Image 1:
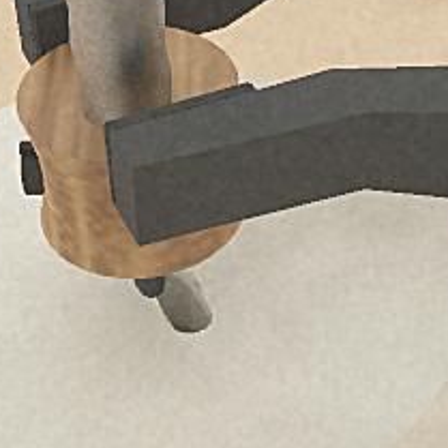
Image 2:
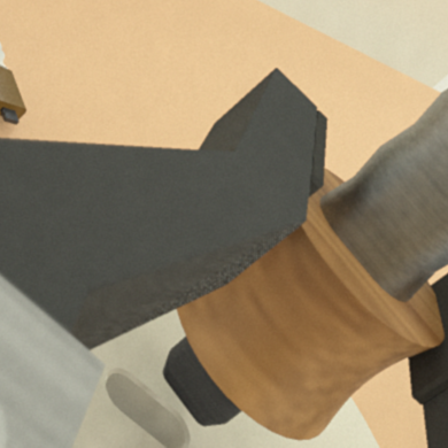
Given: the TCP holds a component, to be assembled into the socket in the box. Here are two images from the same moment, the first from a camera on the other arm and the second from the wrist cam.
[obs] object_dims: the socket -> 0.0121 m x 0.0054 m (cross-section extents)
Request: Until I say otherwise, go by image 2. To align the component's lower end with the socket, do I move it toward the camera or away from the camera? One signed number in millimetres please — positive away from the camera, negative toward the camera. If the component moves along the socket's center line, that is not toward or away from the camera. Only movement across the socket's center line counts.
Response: -3.4
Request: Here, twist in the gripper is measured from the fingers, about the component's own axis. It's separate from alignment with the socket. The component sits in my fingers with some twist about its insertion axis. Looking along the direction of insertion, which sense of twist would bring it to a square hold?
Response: Counterclockwise
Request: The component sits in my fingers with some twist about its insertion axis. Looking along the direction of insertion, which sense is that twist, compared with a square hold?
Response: Clockwise
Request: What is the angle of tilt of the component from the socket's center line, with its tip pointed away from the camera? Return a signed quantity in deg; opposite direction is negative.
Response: 0.0
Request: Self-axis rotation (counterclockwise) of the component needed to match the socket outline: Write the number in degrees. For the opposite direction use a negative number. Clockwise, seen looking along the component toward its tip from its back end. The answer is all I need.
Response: +22.8
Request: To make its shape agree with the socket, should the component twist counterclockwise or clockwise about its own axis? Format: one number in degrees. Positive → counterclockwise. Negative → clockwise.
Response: +22.8
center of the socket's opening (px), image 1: (180, 297)
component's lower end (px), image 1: (152, 273)
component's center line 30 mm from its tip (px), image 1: (125, 80)
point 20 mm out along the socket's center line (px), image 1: (166, 178)
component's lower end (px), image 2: (186, 395)
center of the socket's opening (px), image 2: (148, 409)
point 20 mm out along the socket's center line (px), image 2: (269, 308)
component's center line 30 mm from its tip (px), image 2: (373, 240)
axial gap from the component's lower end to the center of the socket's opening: 2.9 mm
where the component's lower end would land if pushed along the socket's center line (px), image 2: (169, 409)
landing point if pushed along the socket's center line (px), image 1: (154, 289)
